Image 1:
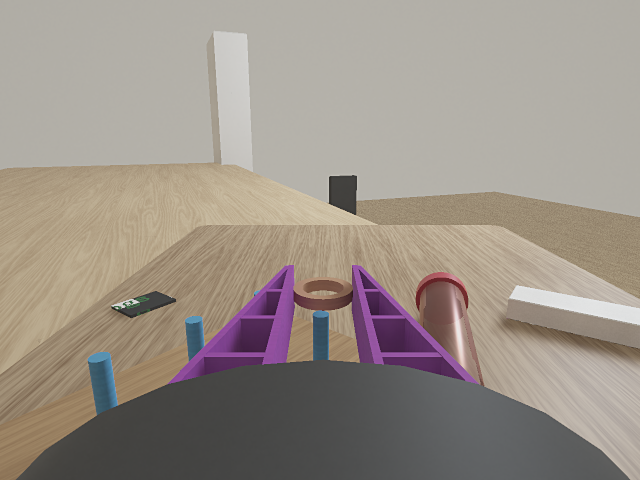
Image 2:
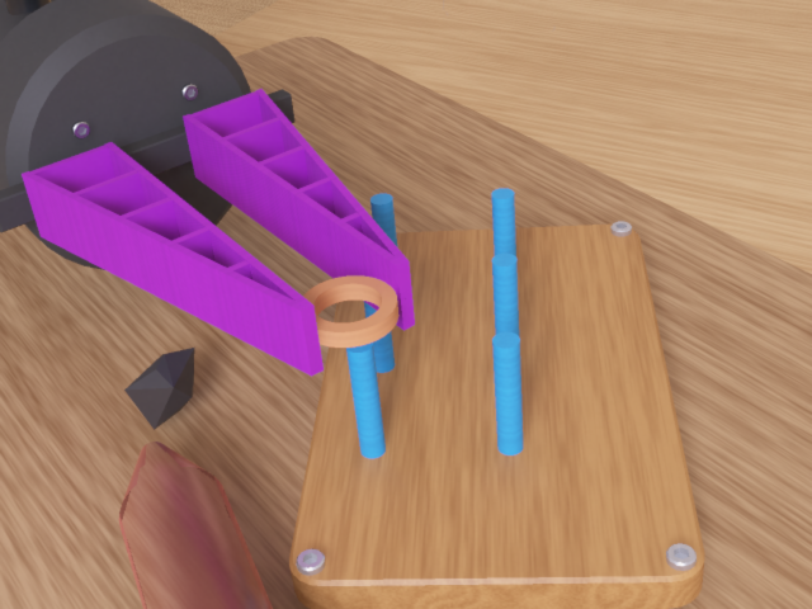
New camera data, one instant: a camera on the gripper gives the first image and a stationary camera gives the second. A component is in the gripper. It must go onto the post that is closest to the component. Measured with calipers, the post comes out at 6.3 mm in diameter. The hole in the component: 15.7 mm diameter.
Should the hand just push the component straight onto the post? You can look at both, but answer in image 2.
Yes. It's lined up and straight, so slide it straight on.
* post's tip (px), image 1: (320, 314)
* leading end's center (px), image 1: (323, 298)
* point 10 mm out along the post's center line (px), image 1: (320, 289)
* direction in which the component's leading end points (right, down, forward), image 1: [0.00, 0.97, 0.25]
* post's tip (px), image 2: (359, 344)
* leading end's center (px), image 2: (350, 319)
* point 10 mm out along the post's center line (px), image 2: (354, 309)
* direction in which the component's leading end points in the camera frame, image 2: [0.08, 0.82, 0.57]
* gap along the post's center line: 7.0 mm
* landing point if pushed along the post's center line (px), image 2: (353, 343)
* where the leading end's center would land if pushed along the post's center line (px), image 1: (323, 315)
